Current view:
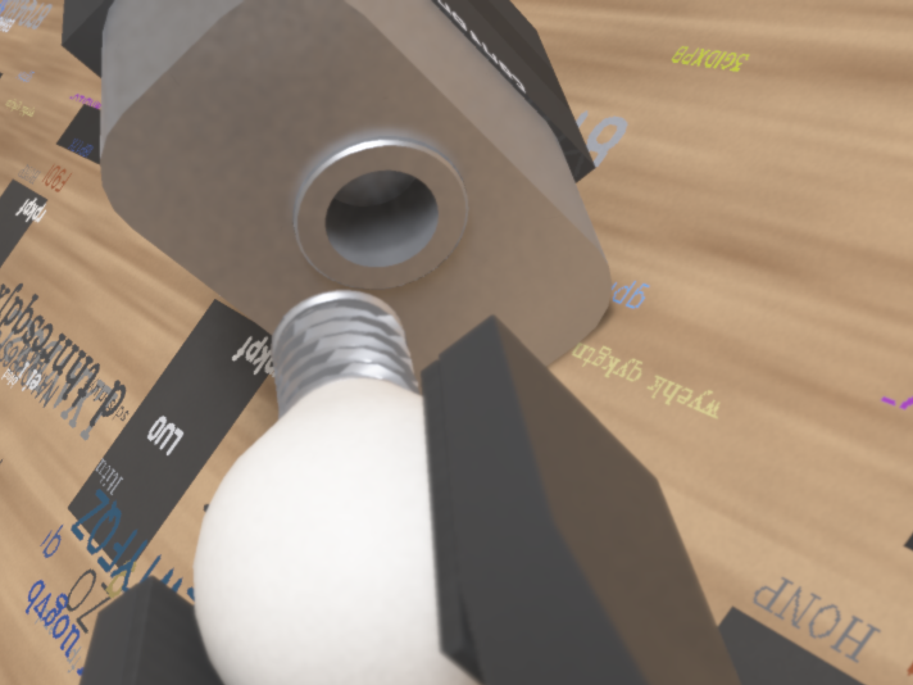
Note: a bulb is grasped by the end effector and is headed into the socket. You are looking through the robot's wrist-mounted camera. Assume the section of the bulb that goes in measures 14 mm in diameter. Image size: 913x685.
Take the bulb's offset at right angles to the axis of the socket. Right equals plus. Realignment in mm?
7.5 mm
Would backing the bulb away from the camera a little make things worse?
No
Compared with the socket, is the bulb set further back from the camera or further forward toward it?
Further forward
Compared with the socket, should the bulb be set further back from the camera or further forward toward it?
Further back
